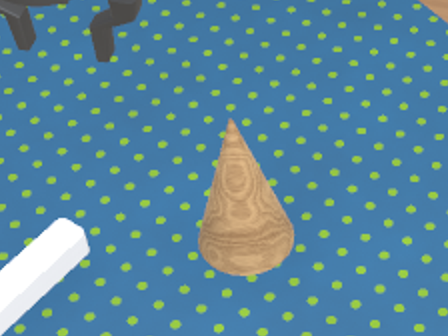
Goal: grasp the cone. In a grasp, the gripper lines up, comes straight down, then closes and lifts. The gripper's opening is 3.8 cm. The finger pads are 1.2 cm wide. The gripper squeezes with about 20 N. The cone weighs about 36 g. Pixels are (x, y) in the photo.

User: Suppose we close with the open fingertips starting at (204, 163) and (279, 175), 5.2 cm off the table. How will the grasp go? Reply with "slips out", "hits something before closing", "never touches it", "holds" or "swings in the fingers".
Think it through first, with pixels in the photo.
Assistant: Way in: clear.
The fingers overlap it by 3.4 cm from their tips.
Width at the pads: 2.0 cm
Once gripped, the pads press on it about 15° from head-on.
Weight: about 36 g
Center of mass: (242, 209), 0.1 cm horizontally from the middle of where it's gripped
The pads can hold that.
Answer: holds
